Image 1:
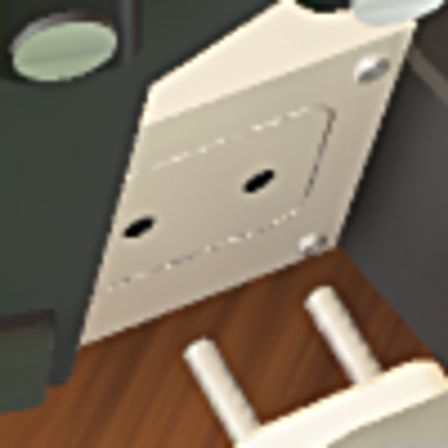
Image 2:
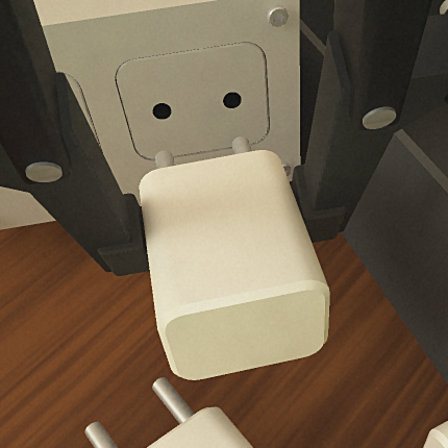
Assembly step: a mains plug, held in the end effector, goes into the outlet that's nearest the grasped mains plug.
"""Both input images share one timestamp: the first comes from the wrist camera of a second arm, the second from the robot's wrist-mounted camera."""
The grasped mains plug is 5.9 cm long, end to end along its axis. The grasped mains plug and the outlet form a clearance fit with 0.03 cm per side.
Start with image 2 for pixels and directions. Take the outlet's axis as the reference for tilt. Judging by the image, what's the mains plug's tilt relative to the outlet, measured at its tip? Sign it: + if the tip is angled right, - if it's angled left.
-2°
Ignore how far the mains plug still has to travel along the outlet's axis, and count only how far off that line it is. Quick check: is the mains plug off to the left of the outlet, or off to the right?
It's off to the left.
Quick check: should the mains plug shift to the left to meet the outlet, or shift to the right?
It should shift to the right.
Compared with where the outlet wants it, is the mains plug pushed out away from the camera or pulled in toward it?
Pulled in
